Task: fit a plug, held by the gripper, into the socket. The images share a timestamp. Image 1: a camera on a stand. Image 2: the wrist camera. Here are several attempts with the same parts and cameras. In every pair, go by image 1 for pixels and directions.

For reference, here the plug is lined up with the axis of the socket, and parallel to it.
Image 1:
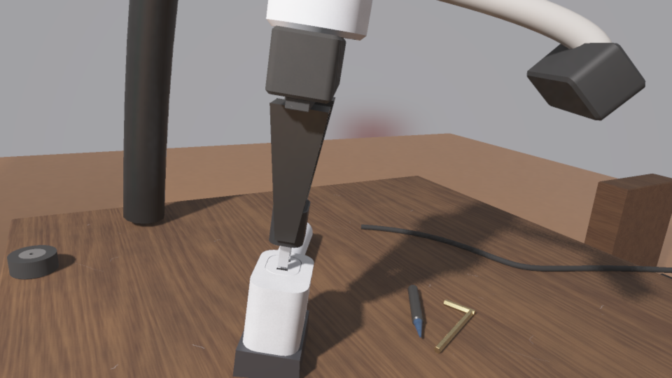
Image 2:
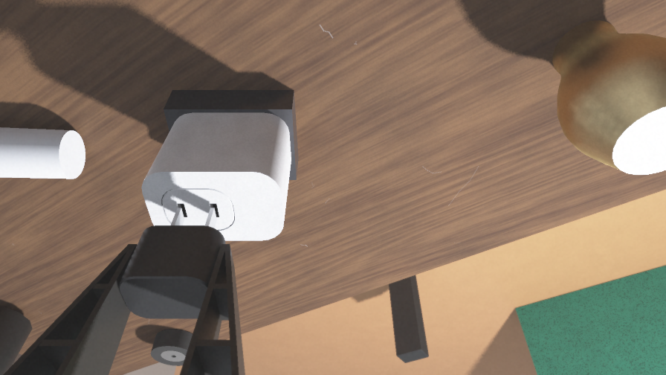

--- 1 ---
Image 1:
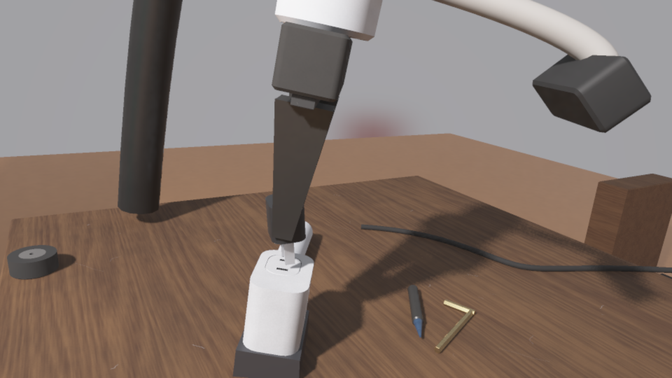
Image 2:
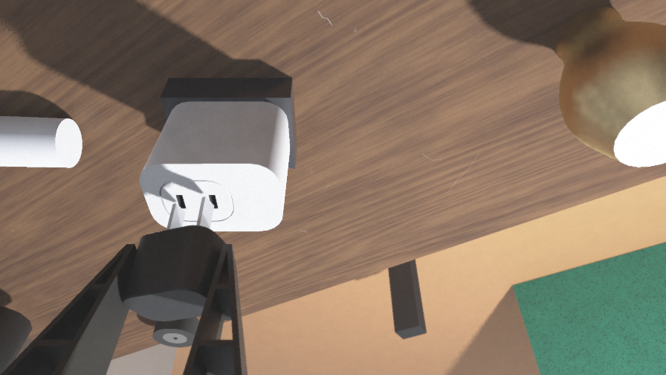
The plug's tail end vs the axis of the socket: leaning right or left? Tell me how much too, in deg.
10.7° left
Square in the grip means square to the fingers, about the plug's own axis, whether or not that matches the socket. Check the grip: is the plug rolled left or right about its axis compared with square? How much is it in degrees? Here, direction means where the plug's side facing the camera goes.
18.7° right
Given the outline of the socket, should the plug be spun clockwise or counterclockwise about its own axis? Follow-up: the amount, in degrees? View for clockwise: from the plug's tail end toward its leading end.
18.8° clockwise
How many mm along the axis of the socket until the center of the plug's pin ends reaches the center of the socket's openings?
3.8 mm
